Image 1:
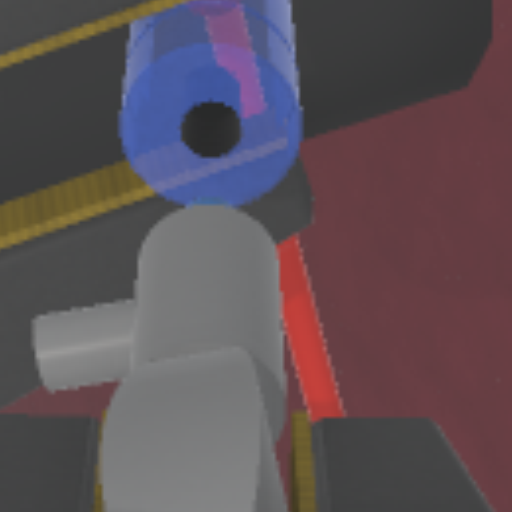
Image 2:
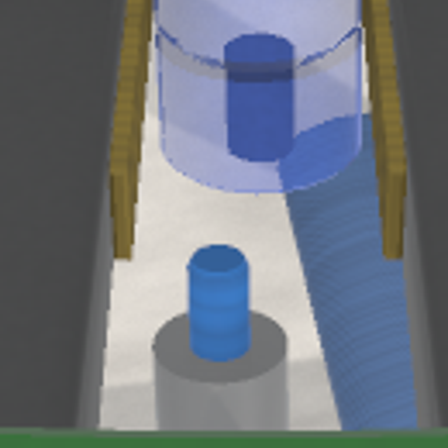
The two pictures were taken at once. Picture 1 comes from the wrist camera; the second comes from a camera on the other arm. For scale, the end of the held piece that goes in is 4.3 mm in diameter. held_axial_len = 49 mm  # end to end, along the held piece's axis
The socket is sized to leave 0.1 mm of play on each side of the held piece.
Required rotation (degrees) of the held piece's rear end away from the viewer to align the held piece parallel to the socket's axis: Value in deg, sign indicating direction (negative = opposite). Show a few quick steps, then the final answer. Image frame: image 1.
If it were straight, the held piece would be seen about 26° from end-on
It's seen about 26° from end-on
Its rear end leans 26 - 26 = 0°
Final answer: 0
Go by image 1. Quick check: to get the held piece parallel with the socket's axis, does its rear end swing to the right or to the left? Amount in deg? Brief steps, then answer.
Tip at [209, 219]
30 mm back along its center line: [205, 450]
If it were straight, that would be at [207, 446]
The difference has a component of 1.7 px to the left
At about 17.39 px/mm, that's 1.7 / 17.39 = 0.1 mm
Its rear end leans asin(0.1 / 30) = 0° that way
Final answer: 0°
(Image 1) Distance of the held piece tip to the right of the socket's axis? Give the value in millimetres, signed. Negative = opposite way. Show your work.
Tip at [209, 219], socket at [210, 129]
Gap along the axis ≈ 8.3 mm
Pushed straight in, it lands at [209, 170]
Its miss has a component of 0.7 px to the left
Scale that way ≈ 13.59 px/mm
Offset = 0.7 / 13.59 = 0.1 mm
Final answer: -0.1
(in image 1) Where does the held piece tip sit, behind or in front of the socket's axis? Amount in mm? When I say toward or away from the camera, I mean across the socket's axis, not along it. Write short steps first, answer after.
Image 1: tip at [209, 219], socket at [210, 129]
Image 2: tip at [218, 258], socket at [261, 145]
Let g be the gap along the axis, d the offset away from image 1's camera, and s the offset to the right in image 1
s ≈ 0.0 mm
In image 1 it looks 6.3 mm out along the axis: 0.4 g + 0.92 d = 6.3
In image 2 it looks 7.7 mm out along the axis: 0.87 g + 0.15 d - 0.47 s = 7.7
Solving: g = 8.3 mm, d = 3.2 mm
Final answer: 3.2 mm behind
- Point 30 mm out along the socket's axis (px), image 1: [209, 327]
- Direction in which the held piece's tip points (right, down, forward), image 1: [0.01, -0.40, 0.92]
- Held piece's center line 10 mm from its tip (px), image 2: [221, 374]
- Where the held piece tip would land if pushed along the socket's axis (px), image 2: [214, 154]
